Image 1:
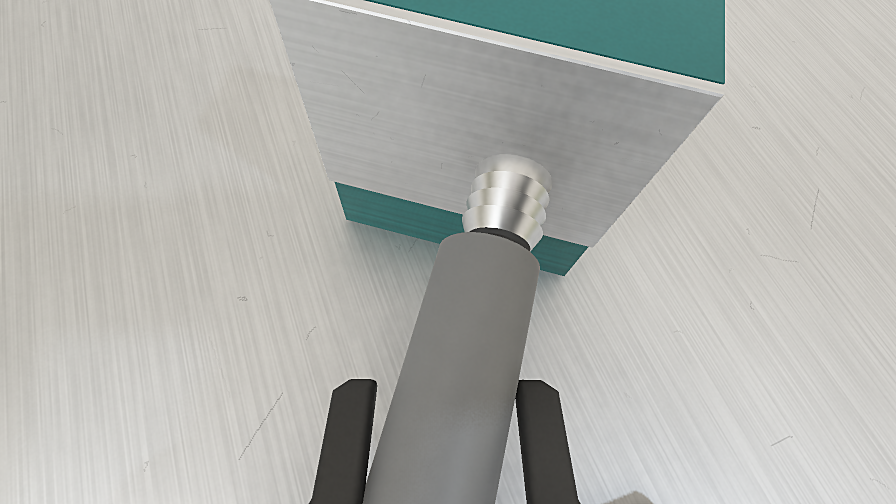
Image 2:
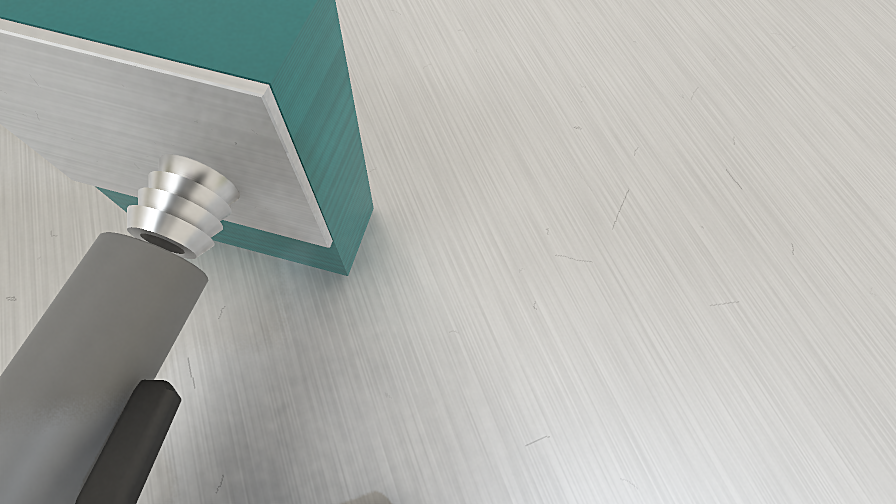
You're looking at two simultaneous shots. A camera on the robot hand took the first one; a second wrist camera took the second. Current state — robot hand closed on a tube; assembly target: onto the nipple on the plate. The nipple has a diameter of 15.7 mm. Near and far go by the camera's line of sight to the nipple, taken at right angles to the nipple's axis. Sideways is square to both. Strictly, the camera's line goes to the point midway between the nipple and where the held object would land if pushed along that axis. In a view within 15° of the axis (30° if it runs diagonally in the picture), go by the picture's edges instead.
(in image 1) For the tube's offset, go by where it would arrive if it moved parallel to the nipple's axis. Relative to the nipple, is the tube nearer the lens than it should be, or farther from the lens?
Farther
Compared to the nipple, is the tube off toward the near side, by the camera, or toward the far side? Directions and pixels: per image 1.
Toward the far side, 2 mm.
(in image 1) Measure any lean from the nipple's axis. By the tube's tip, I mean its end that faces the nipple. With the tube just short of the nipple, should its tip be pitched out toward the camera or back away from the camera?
Out toward the camera
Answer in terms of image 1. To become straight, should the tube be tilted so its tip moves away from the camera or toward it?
It should be tilted so its tip moves toward the camera.
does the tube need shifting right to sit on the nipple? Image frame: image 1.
yes
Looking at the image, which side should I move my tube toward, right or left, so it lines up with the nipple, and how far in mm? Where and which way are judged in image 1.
Right, 1 mm
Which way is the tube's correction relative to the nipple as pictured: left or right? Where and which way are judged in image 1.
Right
